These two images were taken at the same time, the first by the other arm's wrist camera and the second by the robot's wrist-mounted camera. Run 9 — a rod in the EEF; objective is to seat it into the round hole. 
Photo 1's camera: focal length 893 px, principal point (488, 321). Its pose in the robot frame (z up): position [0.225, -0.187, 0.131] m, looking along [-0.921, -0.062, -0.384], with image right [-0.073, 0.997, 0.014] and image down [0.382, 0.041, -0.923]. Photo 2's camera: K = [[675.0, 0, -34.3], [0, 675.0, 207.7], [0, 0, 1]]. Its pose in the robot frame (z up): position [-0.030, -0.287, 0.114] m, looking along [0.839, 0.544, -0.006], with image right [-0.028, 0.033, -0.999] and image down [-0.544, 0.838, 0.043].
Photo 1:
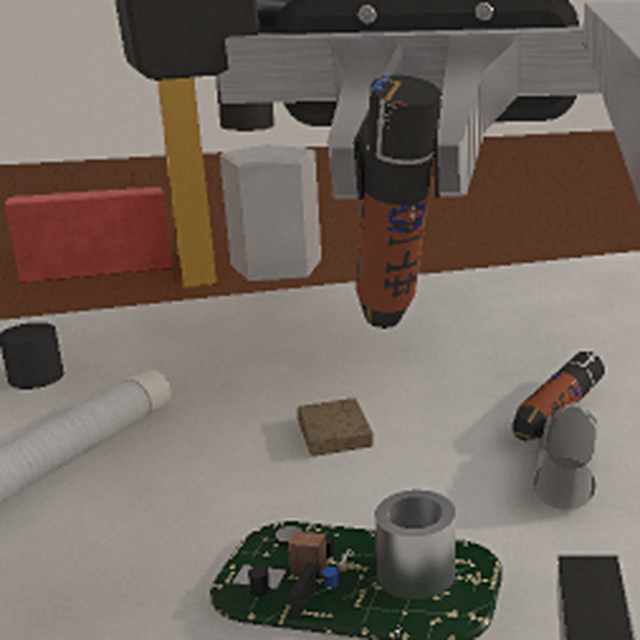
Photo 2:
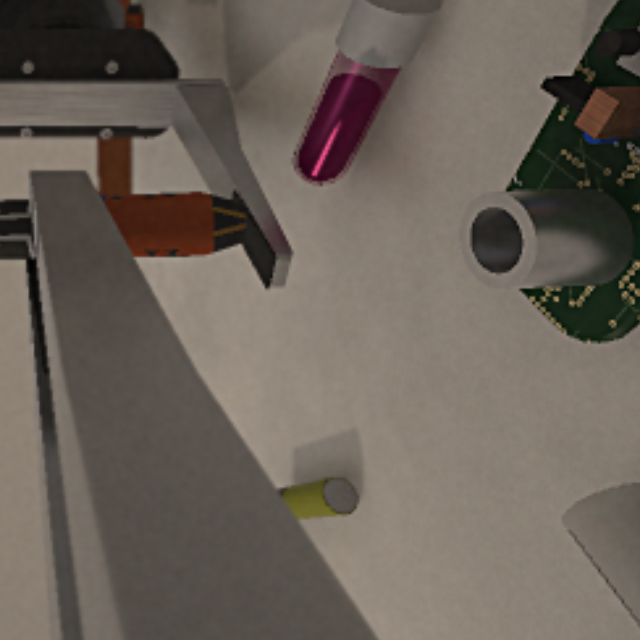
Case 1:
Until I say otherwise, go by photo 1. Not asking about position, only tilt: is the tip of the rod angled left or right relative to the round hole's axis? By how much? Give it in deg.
left, 6°
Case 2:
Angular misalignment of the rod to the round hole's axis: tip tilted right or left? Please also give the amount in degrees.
left, 6°
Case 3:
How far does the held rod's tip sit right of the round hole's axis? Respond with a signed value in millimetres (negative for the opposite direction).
-5.5
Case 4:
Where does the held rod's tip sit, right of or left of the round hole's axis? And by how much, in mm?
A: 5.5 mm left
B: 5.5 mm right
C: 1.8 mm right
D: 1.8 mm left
A
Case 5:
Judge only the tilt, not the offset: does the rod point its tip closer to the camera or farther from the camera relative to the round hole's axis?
farther
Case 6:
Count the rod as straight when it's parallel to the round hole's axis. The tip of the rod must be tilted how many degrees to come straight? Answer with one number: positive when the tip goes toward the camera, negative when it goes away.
+16°
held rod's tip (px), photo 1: (382, 317)
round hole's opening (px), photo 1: (415, 512)
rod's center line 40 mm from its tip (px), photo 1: (401, 130)
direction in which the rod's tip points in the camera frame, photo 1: [-0.15, 0.78, 0.61]
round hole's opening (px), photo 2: (495, 240)
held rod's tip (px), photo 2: (243, 222)
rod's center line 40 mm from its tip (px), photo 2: (19, 229)
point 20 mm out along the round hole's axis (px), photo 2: (383, 245)
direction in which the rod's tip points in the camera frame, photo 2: [0.96, -0.04, -0.29]
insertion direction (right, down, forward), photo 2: [1.00, -0.04, 0.01]
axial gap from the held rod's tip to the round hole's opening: 45.7 mm
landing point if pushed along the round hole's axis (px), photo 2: (502, 211)
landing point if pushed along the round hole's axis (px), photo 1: (389, 514)
